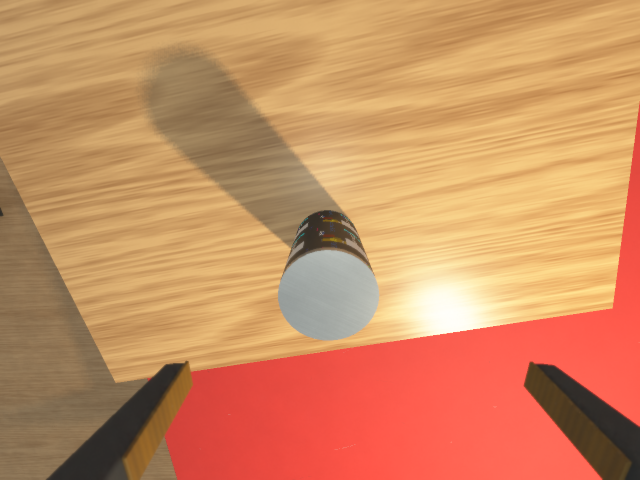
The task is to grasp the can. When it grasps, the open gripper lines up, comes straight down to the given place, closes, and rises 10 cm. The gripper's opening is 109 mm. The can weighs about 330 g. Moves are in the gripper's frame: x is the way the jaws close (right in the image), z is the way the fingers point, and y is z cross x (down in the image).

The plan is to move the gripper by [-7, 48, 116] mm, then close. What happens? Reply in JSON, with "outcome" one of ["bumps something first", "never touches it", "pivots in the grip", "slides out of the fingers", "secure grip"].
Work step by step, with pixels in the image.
Open fingertips: [258, 309] and [401, 309]
Their height above the table: 95 mm
Way in: clear.
The fingers overlap it by 27 mm from their tips.
They meet a corner or a slope.
That's too steep for friction to hold.
Answer: {"outcome": "slides out of the fingers"}
